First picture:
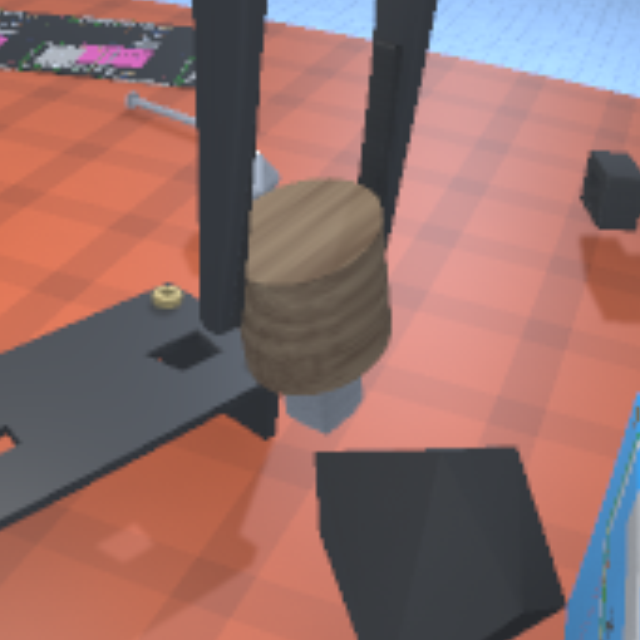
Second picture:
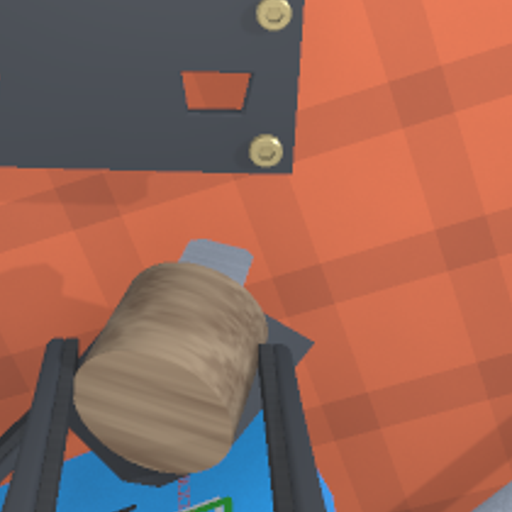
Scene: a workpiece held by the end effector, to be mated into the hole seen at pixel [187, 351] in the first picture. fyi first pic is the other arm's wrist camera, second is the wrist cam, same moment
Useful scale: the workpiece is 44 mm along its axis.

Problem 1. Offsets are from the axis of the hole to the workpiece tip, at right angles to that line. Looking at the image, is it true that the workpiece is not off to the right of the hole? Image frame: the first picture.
No
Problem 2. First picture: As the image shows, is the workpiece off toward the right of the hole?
Yes
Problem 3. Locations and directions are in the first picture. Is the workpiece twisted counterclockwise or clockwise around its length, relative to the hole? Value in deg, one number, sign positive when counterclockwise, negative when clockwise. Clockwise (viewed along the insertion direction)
-3.2
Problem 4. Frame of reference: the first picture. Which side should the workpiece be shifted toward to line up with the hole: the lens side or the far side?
the far side
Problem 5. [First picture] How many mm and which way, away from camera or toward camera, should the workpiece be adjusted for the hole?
20.3 mm away from the camera.
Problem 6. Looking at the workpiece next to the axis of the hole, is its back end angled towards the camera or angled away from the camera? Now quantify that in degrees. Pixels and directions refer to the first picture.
13.3 degrees towards
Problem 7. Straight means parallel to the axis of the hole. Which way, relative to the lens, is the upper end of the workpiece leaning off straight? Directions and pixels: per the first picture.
Toward the lens
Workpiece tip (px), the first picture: (329, 416)
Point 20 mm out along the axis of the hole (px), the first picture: (191, 260)
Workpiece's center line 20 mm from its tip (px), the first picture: (319, 337)
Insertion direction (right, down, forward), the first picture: [-0.04, 0.87, 0.48]
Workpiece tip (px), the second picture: (224, 256)
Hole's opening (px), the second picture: (215, 93)
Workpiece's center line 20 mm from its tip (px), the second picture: (194, 318)
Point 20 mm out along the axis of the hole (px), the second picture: (219, 144)
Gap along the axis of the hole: 2.2 mm
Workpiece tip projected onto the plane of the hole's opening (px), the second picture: (223, 249)
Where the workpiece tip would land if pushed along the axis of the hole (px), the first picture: (328, 426)
